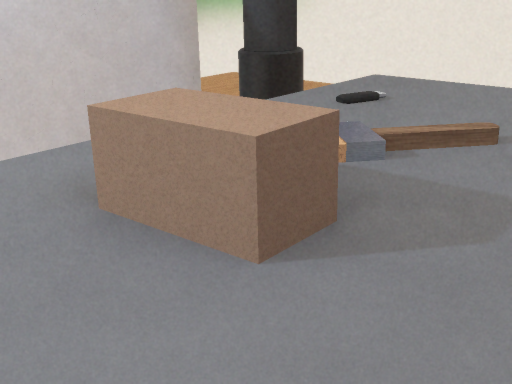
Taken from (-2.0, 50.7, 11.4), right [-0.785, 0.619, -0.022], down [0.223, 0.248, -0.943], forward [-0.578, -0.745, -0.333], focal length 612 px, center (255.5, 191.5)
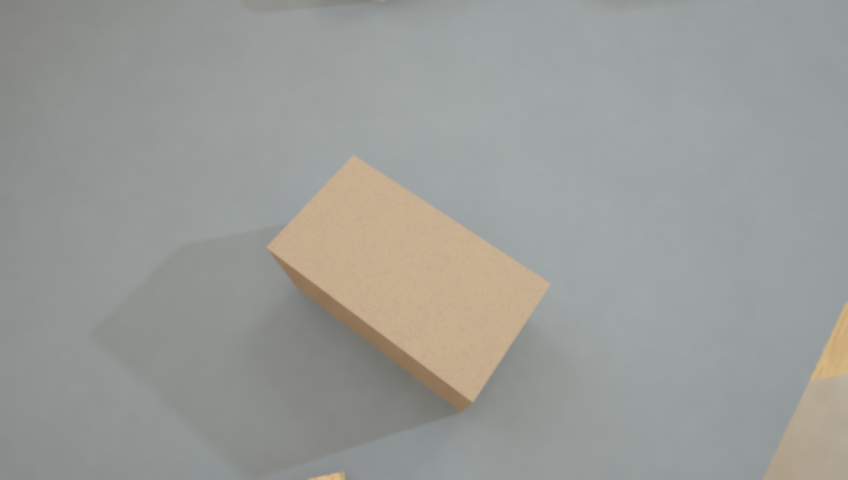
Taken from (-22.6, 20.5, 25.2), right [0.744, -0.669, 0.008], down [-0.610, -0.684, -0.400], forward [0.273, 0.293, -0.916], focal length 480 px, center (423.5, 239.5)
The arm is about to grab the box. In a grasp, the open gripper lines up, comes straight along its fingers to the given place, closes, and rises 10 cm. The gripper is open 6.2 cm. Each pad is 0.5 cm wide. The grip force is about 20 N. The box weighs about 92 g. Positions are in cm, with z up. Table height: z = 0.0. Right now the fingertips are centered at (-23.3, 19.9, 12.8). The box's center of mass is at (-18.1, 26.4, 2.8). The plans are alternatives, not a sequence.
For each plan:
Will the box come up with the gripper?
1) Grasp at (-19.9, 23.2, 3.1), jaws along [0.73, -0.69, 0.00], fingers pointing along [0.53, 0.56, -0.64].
No
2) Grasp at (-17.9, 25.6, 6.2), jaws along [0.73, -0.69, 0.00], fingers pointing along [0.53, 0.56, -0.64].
No
